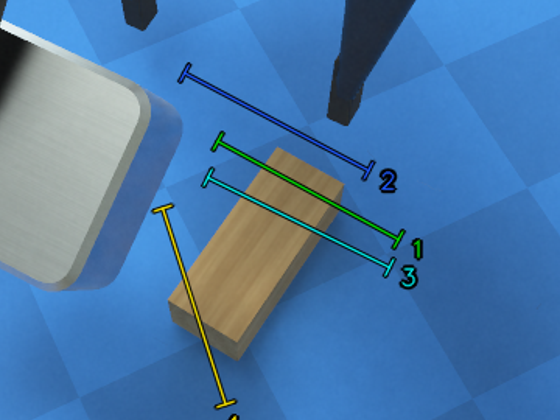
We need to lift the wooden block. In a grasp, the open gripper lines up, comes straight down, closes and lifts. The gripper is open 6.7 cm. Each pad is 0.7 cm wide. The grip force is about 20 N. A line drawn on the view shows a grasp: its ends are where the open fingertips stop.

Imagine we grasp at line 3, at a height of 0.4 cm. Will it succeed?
Yes.
